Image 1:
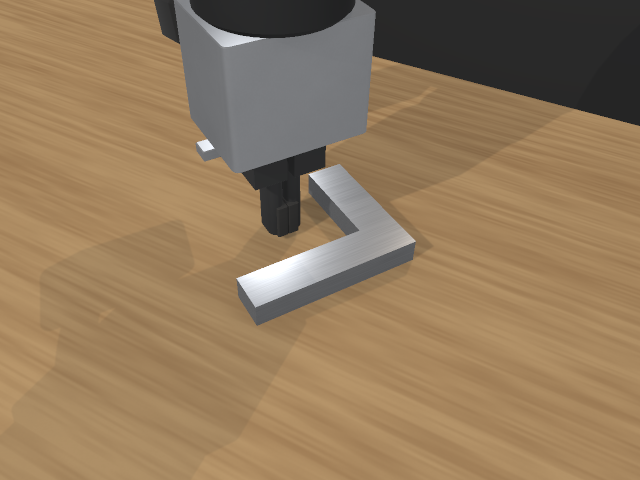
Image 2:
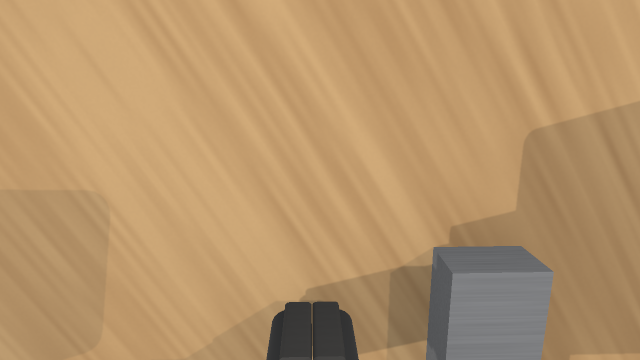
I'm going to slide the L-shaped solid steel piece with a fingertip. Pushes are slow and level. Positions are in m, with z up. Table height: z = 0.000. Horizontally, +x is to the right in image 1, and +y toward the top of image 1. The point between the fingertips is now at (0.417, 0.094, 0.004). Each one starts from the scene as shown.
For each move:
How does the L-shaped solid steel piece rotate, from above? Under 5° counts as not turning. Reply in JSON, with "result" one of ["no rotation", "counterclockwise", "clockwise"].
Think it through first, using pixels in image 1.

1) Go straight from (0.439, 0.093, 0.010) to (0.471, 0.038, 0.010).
Center of mass: (336, 242)
Path: (317, 218) to (376, 286)
Looking along the push, its line passes 0.001 m right of the center of mass.
That leaves almost no lever to turn it.
Answer: {"result": "no rotation"}

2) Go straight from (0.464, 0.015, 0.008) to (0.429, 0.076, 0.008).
Center of mass: (336, 242)
Path: (365, 324) to (299, 240)
Looking along the push, its line passes 0.018 m left of the center of mass.
Pushing on the left turns it clockwise.
Answer: {"result": "clockwise"}
